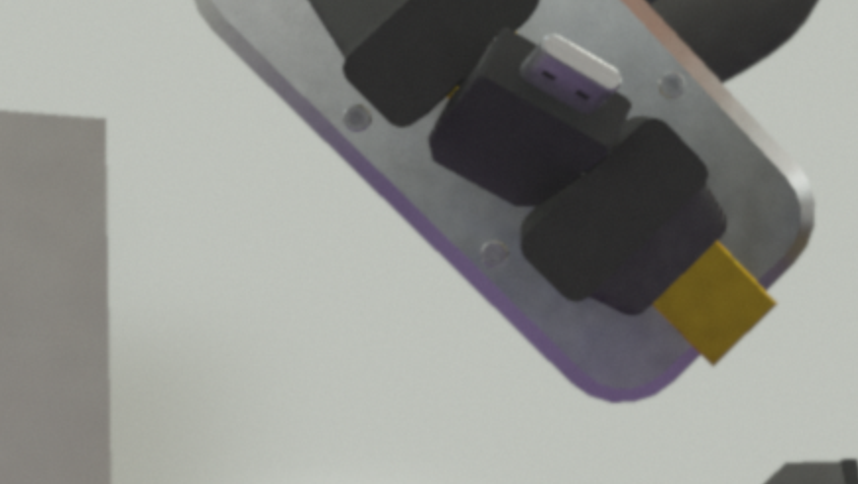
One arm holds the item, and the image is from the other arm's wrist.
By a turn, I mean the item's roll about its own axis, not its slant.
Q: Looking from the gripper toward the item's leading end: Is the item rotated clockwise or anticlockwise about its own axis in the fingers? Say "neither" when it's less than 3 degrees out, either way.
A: Clockwise

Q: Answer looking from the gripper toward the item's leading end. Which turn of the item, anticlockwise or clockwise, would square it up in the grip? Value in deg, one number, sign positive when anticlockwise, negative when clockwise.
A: +17

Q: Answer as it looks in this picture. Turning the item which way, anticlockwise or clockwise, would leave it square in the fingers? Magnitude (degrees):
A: Clockwise, 17 degrees

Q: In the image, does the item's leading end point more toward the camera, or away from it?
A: Toward

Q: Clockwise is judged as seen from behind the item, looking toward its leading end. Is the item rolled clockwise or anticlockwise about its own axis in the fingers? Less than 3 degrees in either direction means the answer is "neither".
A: Clockwise
